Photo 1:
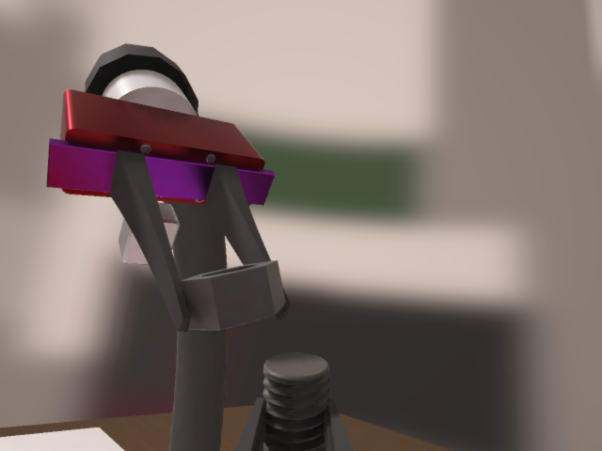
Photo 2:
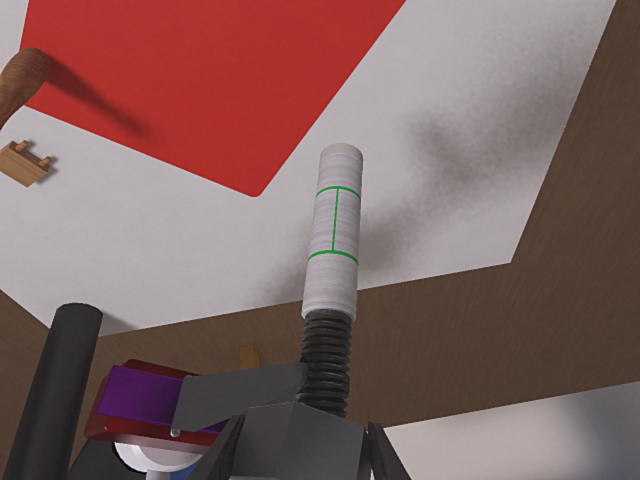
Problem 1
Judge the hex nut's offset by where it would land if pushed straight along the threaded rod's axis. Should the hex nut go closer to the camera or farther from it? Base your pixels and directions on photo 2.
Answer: Farther
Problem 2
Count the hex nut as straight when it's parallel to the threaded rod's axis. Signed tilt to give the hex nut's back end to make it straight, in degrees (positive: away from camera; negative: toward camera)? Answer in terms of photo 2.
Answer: +9°
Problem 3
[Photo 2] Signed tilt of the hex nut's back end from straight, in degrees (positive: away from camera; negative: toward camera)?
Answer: -9°
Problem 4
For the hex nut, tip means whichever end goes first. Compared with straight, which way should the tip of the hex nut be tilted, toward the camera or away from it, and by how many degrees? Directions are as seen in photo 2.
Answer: Toward the camera, 9°
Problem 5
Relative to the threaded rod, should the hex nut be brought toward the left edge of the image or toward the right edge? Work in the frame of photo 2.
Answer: It should be brought toward the right edge.
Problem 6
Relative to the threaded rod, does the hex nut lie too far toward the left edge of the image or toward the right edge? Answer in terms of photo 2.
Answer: It lies too far toward the left edge.
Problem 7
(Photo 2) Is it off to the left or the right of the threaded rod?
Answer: left
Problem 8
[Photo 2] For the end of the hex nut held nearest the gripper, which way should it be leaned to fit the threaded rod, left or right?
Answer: right
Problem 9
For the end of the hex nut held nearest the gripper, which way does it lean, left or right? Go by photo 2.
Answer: left
